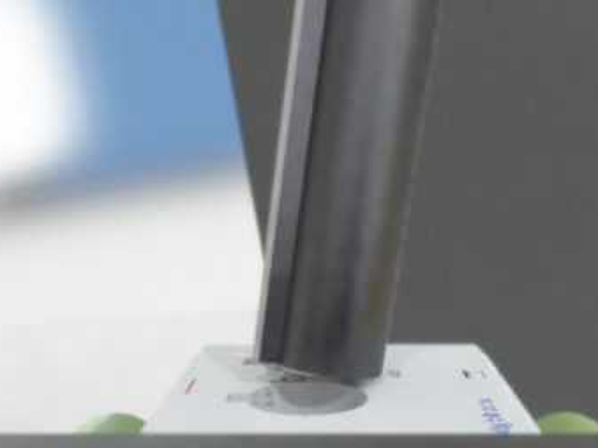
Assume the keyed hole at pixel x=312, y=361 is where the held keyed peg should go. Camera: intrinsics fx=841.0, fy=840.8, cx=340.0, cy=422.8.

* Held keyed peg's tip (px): (326, 365)
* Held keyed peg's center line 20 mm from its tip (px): (350, 206)
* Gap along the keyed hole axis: 2 mm
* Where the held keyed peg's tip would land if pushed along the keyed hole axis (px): (326, 380)
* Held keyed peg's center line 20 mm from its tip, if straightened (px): (326, 205)
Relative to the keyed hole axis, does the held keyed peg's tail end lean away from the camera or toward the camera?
Away
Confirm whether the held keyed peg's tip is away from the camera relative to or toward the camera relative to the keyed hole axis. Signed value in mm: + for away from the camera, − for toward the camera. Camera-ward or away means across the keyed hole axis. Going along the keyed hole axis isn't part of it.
-11
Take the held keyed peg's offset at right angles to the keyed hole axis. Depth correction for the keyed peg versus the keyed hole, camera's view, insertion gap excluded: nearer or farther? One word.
farther
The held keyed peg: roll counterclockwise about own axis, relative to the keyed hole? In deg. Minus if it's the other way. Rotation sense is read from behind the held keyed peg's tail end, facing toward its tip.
18
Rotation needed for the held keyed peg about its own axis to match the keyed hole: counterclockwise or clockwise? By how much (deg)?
18° clockwise
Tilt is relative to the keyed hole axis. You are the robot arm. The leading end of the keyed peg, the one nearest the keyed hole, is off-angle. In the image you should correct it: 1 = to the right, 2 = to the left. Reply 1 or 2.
1
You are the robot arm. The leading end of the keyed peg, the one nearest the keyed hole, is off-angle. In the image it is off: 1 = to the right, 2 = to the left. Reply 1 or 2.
2
